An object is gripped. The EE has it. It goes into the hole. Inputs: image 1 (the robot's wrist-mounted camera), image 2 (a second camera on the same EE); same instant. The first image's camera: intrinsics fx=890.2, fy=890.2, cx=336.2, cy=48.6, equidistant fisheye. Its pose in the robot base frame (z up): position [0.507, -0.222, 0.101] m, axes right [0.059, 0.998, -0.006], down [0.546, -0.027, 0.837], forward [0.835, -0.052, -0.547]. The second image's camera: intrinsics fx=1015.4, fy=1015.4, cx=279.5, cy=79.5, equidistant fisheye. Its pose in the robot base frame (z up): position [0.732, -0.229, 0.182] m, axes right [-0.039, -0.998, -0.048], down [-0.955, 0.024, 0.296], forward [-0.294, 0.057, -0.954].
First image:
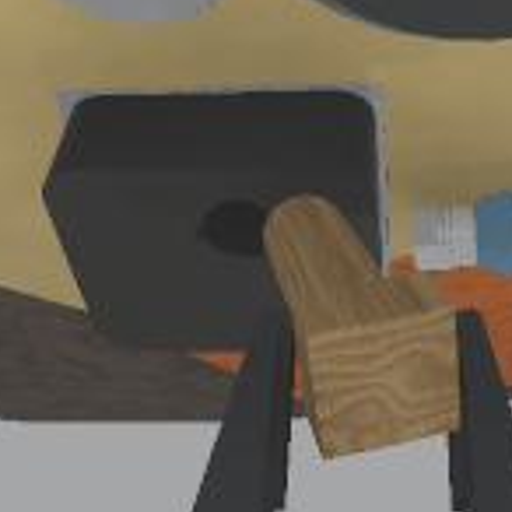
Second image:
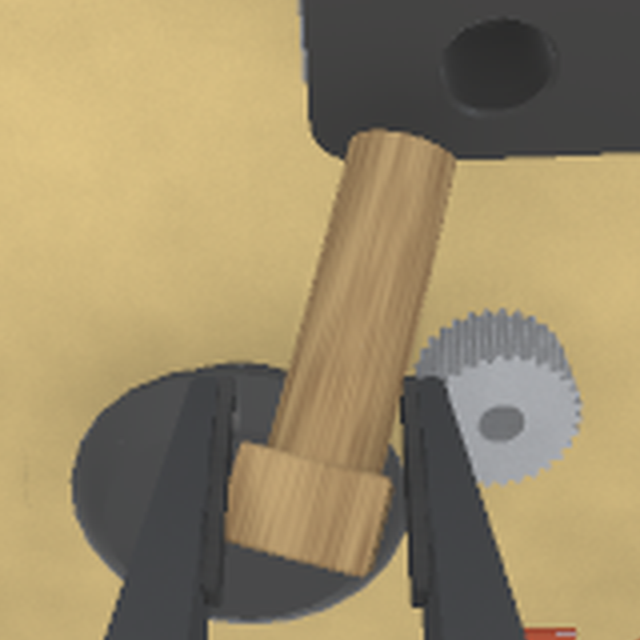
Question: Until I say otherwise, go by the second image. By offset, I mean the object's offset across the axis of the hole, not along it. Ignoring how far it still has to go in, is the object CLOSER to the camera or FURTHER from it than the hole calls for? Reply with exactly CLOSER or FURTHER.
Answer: FURTHER
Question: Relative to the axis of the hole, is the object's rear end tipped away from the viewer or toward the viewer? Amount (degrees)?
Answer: Away, 25°
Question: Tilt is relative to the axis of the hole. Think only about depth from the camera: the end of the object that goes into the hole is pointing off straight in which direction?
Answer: Toward the camera
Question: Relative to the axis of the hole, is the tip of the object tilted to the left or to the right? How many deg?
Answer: Right, 20°
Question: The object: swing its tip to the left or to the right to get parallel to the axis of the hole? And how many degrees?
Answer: Left, 20°
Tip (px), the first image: (304, 234)
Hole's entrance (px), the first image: (239, 232)
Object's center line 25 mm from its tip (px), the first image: (330, 282)
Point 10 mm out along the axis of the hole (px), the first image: (234, 267)
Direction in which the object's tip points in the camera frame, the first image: [-0.22, -0.14, 0.97]
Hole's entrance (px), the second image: (498, 69)
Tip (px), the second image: (403, 154)
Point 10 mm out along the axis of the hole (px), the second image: (507, 110)
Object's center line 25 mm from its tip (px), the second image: (364, 308)
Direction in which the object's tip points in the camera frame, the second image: [0.26, -0.88, 0.39]
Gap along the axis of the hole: 8.9 mm
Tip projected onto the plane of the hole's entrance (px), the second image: (399, 117)
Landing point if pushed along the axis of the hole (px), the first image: (307, 202)
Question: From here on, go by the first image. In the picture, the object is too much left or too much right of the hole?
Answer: Too much right
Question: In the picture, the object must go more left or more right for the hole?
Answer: More left
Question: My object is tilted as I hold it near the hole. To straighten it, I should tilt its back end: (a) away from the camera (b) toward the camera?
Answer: a
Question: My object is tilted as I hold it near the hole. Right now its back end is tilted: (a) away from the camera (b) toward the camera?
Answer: b
